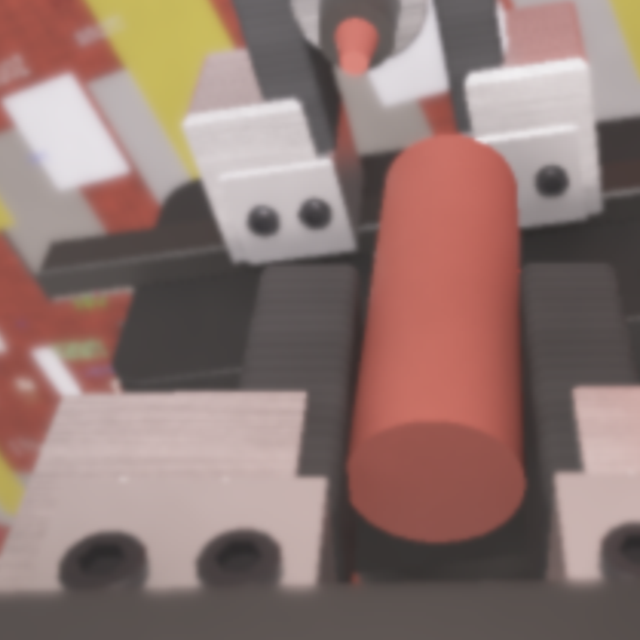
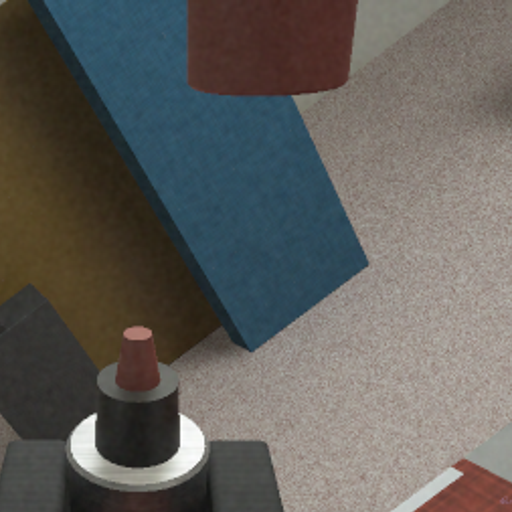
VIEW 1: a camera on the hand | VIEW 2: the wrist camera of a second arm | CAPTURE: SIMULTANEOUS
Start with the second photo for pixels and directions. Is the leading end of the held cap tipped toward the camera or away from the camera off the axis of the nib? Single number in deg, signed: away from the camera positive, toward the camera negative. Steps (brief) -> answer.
If it were straight, the held cap would be seen about 79° from end-on
It's seen about 82° from end-on
Its rear end leans 82 - 79 = 3° away from the camera, so its leading end points toward the camera
Answer: -3
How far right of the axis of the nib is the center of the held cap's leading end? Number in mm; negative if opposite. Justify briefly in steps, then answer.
Leading end at (266, 83), nib at (137, 333)
Gap along the axis ≈ 25.5 mm
Pushed straight on, it lands at (239, 344)
Its miss has a component of 102.3 px right
Scale that way ≈ 9.02 px/mm
Offset = 102.3 / 9.02 = 11.3 mm
Answer: 11.3
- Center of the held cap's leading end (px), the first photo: (451, 191)
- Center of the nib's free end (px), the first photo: (354, 63)
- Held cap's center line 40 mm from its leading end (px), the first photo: (435, 474)
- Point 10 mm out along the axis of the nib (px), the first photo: (349, 107)
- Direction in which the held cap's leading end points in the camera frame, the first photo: [0.00, -0.65, 0.76]
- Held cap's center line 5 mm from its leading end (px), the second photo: (270, 15)
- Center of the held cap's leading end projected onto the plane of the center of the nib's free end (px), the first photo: (448, 67)
